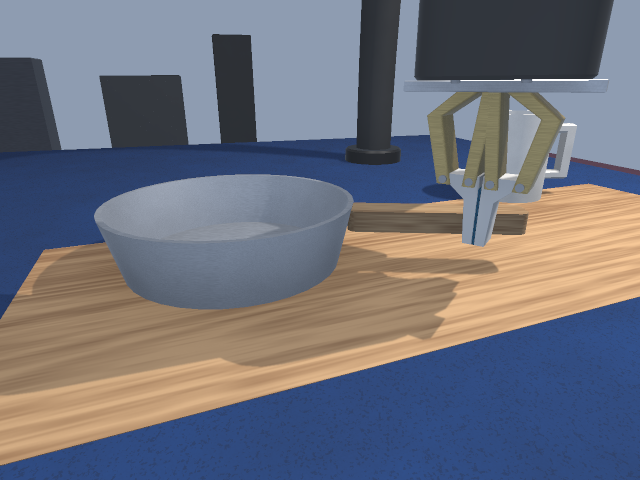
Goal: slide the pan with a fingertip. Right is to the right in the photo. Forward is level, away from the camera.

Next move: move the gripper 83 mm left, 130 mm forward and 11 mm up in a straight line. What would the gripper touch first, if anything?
The pan
